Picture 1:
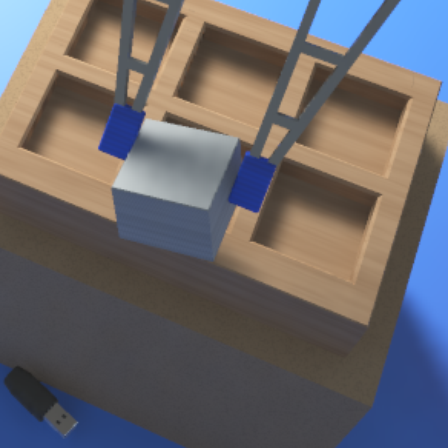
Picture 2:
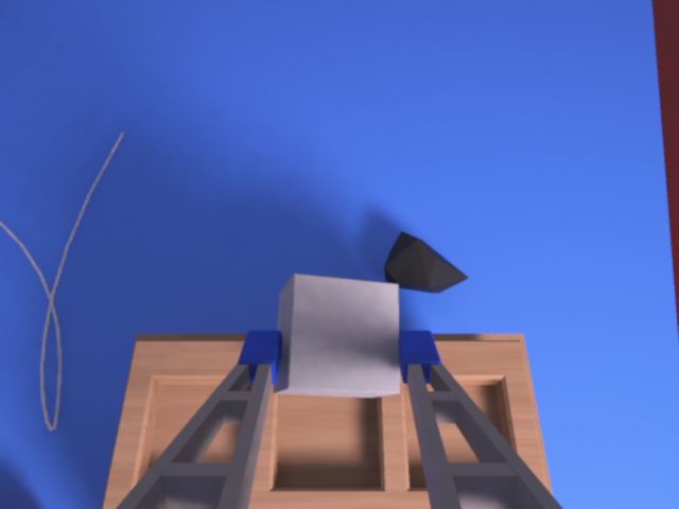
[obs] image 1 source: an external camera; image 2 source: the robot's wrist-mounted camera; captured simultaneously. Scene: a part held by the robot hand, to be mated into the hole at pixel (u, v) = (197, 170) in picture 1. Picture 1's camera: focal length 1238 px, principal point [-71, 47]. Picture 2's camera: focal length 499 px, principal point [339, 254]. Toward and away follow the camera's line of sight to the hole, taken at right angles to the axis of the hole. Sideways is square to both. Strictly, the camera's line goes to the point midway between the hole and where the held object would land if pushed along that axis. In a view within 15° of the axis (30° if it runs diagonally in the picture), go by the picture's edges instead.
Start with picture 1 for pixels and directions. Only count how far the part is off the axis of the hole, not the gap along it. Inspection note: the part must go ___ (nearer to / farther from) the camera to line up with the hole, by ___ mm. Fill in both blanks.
Farther from, 24 mm
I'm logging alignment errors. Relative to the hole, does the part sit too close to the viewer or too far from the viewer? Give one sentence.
It sits too close to the viewer.
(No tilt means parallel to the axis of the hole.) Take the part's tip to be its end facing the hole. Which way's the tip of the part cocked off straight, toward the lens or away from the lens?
Toward
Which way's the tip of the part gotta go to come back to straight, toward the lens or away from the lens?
Away
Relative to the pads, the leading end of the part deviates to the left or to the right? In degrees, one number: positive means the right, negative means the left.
16
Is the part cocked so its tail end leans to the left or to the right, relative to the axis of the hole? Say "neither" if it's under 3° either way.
left
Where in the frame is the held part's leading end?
[181, 213]
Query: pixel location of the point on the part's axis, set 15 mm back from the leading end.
[178, 183]
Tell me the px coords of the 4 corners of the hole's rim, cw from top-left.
[167, 114], [258, 149], [228, 229], [134, 191]
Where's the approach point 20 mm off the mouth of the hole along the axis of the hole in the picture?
[206, 142]
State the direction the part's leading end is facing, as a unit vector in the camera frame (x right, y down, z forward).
[0.21, 0.73, 0.65]
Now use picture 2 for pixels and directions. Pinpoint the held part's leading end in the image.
[324, 345]
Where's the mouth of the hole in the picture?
[327, 430]
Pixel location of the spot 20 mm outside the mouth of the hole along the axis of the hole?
[326, 418]
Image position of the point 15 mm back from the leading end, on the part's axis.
[337, 338]
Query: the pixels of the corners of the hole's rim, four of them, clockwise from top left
[278, 378], [377, 378], [381, 487], [272, 487]
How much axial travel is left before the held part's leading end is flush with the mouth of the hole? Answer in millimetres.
13 mm
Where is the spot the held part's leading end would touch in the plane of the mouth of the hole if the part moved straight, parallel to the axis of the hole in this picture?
[325, 357]
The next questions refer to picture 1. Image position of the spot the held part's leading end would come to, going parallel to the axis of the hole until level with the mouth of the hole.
[176, 230]
